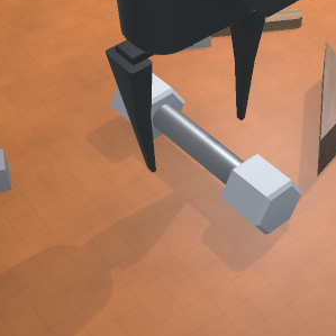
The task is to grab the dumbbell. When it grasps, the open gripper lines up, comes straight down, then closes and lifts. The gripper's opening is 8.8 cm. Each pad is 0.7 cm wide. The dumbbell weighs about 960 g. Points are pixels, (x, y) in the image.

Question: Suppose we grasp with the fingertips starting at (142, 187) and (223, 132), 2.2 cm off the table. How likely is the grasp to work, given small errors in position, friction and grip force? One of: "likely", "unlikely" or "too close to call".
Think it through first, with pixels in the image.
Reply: Way in: clear.
The fingers overlap it by 1.3 cm from their tips.
Width at the pads: 2.3 cm
Once gripped, the pads press on it head-on.
Weight: about 960 g
Center of mass: (201, 146), 0.0 cm horizontally from the middle of where it's gripped
The pads can hold that.
Answer: likely
